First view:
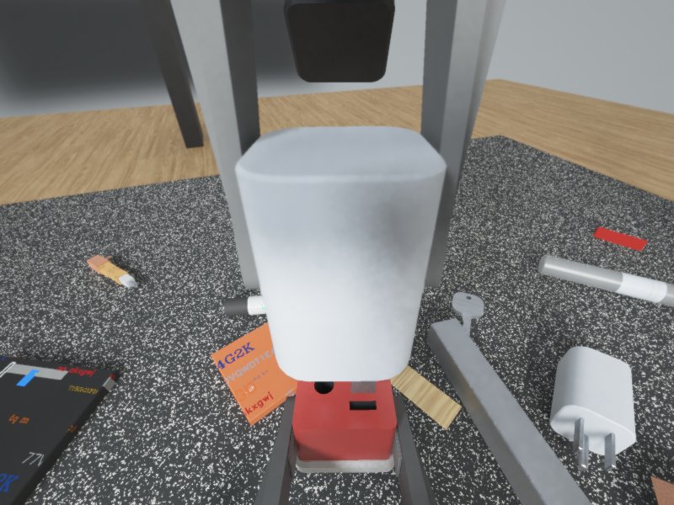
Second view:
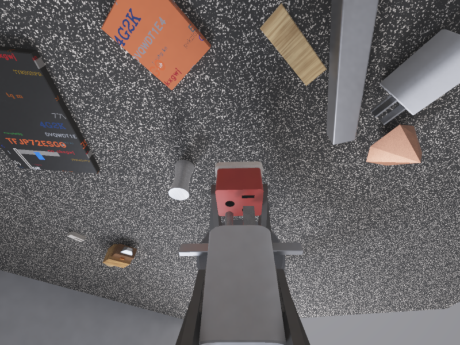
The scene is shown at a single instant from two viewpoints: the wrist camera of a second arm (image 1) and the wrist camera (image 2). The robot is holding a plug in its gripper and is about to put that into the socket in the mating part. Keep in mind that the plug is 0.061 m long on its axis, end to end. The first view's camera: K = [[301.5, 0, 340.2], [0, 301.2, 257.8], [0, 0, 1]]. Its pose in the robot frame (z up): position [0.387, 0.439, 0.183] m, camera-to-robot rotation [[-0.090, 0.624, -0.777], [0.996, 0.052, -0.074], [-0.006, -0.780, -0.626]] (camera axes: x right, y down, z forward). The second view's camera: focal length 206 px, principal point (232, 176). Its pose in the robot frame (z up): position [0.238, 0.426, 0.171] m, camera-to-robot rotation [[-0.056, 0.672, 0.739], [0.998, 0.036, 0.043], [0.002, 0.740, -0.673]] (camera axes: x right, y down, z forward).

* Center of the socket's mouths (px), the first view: (344, 384)
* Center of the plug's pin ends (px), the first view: (343, 370)
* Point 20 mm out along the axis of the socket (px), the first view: (343, 338)
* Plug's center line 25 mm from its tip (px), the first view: (342, 305)
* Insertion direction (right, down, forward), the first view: [0.01, 0.82, 0.57]
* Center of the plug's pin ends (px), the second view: (239, 213)
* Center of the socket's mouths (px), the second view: (239, 203)
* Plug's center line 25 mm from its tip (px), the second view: (240, 254)
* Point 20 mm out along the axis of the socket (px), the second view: (240, 233)
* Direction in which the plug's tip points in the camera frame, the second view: [0.01, -0.69, 0.72]
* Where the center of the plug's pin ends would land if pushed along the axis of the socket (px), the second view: (239, 203)
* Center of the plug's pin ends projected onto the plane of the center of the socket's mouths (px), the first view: (343, 384)
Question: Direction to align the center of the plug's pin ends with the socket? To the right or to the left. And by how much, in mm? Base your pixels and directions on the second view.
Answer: 0.2 mm right
